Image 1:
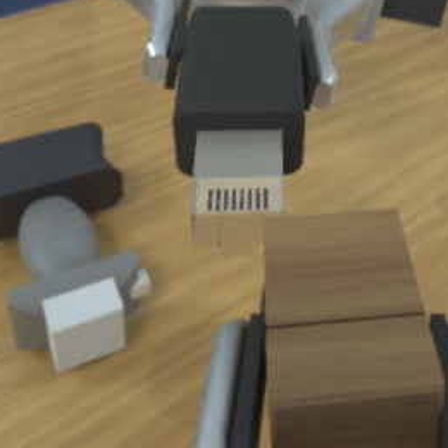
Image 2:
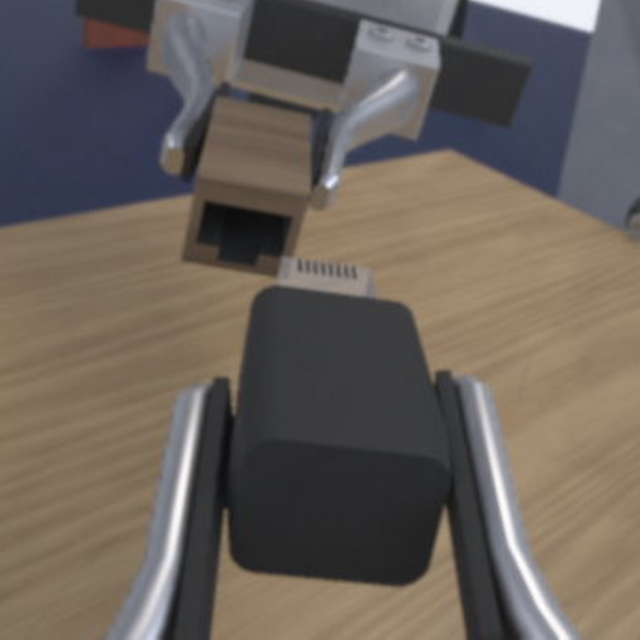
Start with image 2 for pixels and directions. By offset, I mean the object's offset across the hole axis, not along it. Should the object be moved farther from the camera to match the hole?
No
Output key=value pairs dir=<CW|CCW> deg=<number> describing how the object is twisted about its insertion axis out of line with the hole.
dir=CCW deg=3
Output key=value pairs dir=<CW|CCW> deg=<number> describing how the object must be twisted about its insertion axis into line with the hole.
dir=CW deg=3
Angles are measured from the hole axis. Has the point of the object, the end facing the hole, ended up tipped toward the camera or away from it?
Away from it
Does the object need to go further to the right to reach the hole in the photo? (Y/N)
N
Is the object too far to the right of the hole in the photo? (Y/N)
Y
